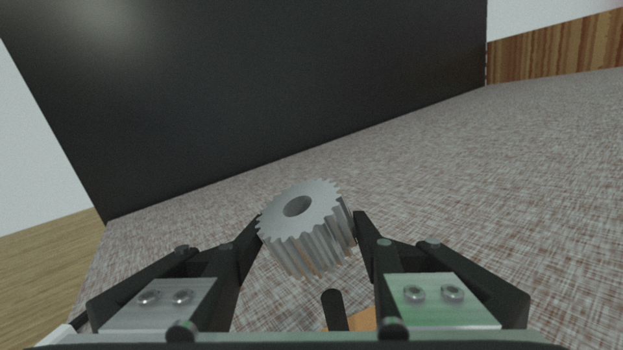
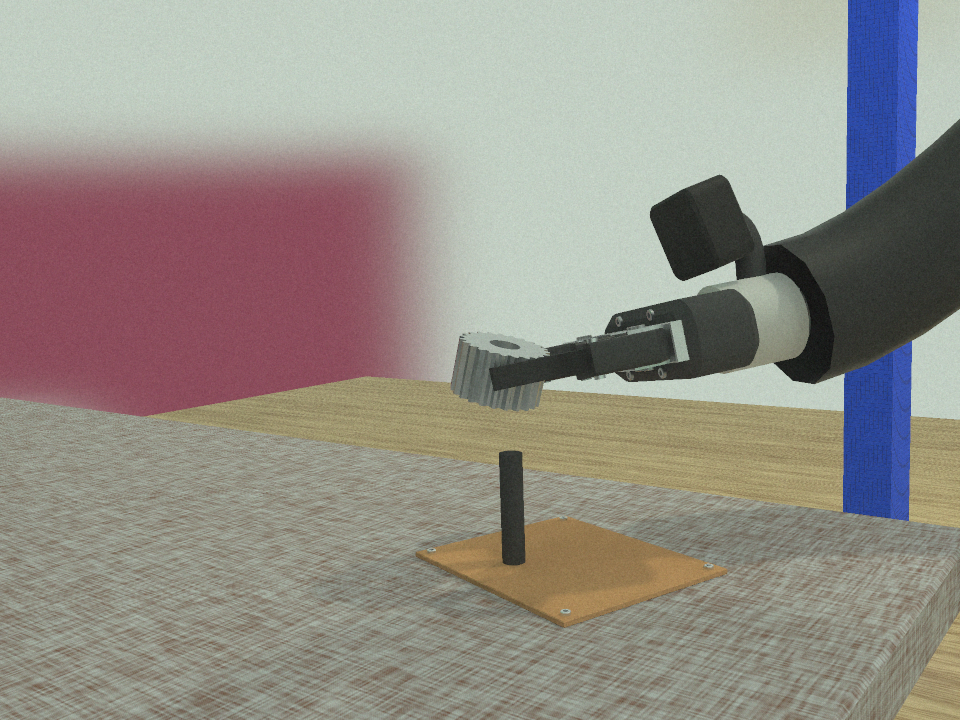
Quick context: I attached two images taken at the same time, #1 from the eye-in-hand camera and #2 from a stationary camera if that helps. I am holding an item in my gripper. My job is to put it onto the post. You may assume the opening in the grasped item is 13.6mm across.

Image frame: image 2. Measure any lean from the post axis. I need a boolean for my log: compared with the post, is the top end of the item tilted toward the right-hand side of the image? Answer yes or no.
yes
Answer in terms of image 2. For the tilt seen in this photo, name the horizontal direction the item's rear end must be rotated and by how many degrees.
Left, 13°
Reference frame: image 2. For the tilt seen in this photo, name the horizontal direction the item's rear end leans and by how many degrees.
Right, 13°
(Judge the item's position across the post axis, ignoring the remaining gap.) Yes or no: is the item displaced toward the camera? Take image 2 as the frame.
Yes
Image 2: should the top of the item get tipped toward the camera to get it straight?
no
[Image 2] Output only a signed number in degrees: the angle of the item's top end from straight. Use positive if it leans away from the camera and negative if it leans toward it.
-8
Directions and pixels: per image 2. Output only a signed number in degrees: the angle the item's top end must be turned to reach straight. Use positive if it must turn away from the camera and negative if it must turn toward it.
8
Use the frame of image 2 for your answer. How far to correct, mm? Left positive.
-6.0 mm
